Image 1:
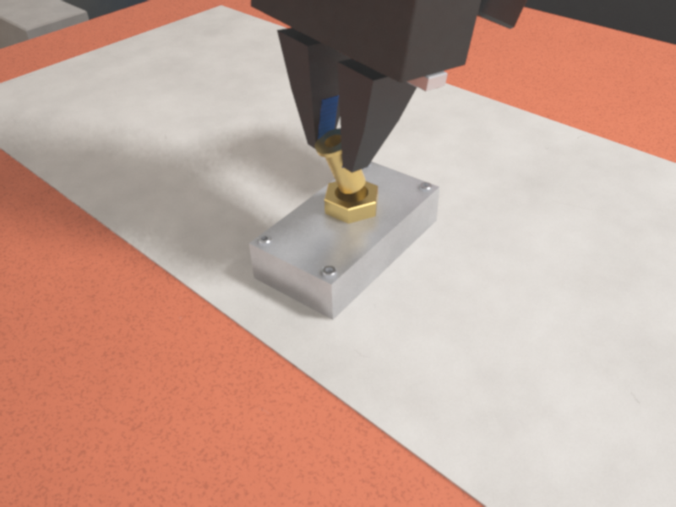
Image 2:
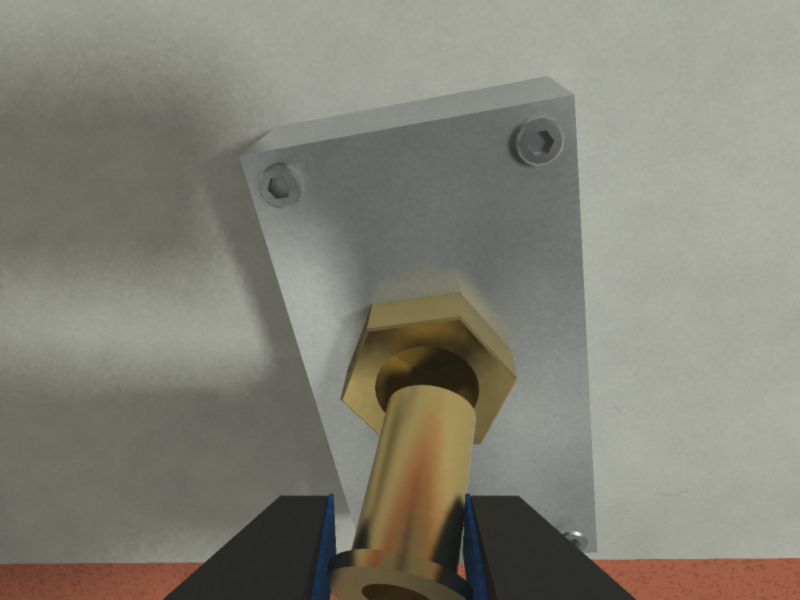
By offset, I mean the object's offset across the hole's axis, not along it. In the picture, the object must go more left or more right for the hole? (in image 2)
More left

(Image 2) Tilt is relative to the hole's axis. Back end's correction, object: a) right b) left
a

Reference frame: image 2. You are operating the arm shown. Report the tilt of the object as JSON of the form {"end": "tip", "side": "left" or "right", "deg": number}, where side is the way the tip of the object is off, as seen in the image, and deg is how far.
{"end": "tip", "side": "right", "deg": 8}

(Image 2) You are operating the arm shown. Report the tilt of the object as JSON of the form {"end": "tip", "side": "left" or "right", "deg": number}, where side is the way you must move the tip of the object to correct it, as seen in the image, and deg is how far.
{"end": "tip", "side": "left", "deg": 8}

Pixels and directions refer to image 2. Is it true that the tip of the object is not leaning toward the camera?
No
